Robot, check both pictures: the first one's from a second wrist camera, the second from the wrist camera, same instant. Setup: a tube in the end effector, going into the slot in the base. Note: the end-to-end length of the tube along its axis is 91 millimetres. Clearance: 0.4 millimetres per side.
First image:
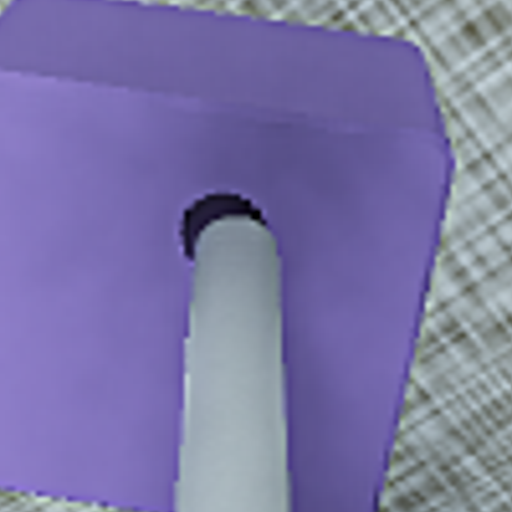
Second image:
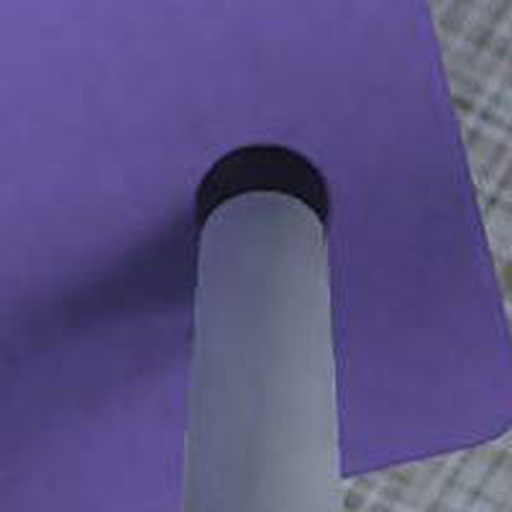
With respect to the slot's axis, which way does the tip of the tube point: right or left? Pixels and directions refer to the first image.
left

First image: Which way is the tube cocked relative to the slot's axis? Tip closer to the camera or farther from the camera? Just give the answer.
closer

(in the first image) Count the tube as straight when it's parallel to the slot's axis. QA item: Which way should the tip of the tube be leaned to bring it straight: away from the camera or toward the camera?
The tip should be leaned 3° away from the camera.

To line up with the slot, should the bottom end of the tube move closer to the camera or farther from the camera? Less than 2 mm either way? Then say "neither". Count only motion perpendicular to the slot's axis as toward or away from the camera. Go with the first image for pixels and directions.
neither
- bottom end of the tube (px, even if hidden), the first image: (236, 250)
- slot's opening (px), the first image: (223, 235)
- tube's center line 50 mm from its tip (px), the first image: (233, 478)
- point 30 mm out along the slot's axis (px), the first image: (207, 341)
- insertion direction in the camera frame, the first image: [0.04, -0.33, 0.94]
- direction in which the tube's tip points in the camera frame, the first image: [-0.01, -0.38, 0.93]
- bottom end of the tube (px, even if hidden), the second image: (263, 242)
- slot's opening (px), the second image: (262, 207)
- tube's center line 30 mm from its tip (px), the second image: (261, 433)
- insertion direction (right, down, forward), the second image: [-0.04, -0.32, 0.95]
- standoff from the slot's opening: 3.0 mm
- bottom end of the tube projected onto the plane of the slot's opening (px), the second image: (262, 228)
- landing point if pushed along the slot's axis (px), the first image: (237, 240)

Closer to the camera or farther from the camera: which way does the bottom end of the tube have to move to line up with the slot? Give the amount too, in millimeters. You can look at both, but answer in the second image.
closer, 2.1 mm
